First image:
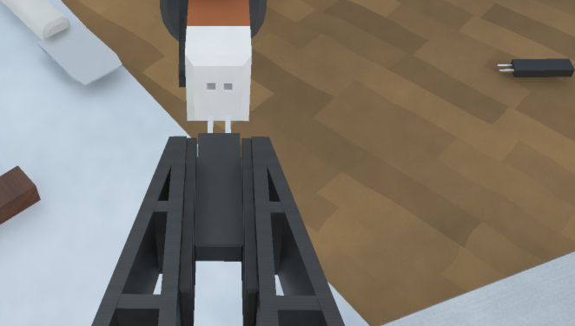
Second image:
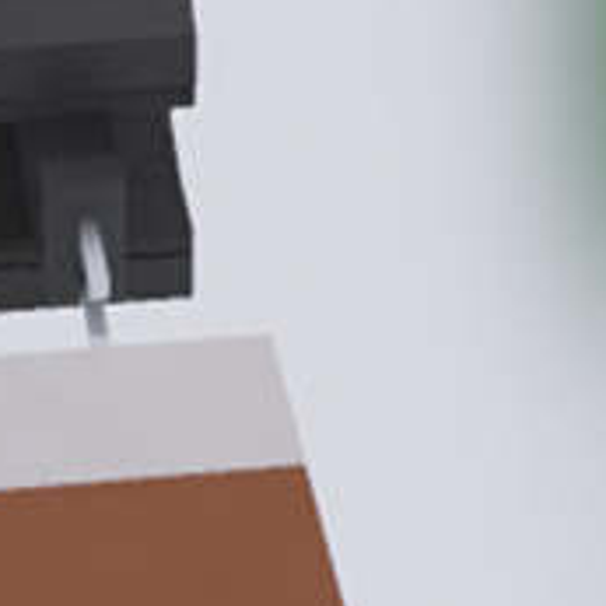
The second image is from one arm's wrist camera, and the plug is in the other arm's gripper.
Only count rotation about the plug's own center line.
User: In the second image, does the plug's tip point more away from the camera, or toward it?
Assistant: toward
